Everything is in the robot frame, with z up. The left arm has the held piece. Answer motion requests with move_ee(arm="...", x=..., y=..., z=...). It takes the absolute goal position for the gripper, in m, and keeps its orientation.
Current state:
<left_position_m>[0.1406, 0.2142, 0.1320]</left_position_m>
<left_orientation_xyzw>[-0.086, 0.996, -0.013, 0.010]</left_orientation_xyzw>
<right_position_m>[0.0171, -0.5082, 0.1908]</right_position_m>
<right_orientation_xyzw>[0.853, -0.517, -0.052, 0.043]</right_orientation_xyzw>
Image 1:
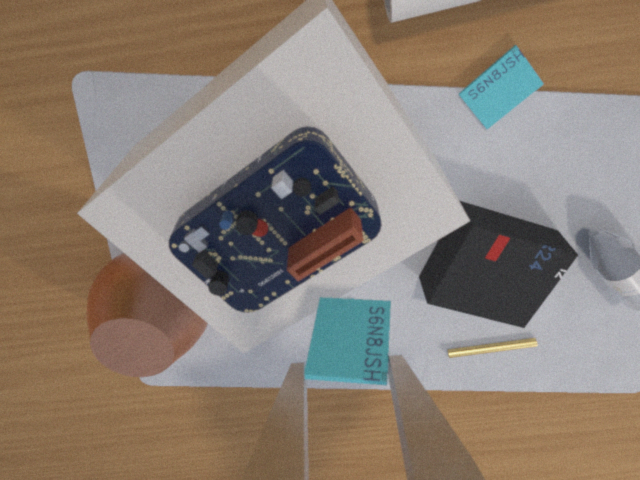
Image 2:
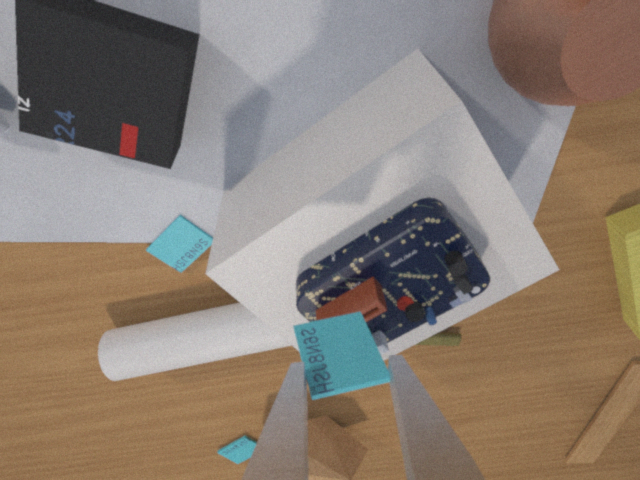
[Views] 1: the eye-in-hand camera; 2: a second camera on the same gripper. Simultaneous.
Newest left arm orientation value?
[-0.086, 0.996, -0.013, 0.010]

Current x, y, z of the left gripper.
[0.1406, 0.2142, 0.1320]

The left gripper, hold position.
move_ee(arm="left", x=0.1406, y=0.2142, z=0.1320)
